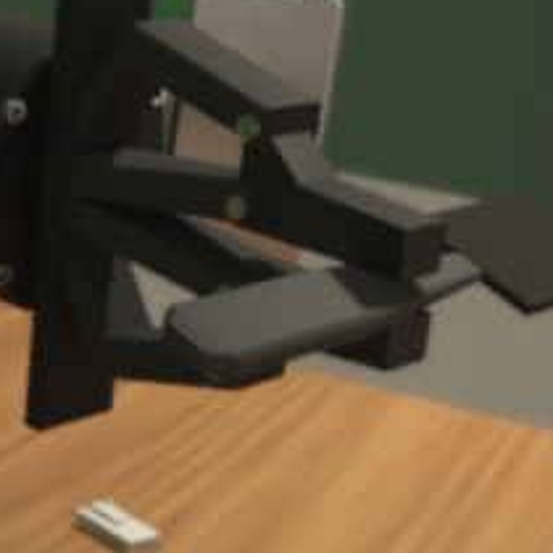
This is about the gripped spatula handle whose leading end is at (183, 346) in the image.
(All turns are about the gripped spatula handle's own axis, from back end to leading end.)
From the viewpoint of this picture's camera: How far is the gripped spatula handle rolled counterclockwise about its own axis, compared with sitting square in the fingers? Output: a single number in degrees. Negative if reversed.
-19
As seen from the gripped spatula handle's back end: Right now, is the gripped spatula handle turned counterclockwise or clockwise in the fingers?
Counterclockwise
